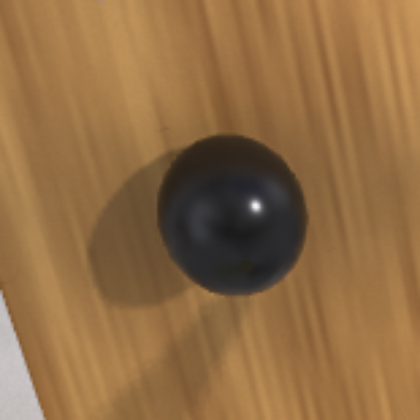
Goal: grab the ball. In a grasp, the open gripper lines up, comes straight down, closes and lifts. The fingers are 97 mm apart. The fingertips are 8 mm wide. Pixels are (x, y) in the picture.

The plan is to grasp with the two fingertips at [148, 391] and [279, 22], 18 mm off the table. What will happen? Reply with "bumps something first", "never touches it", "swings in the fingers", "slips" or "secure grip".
secure grip
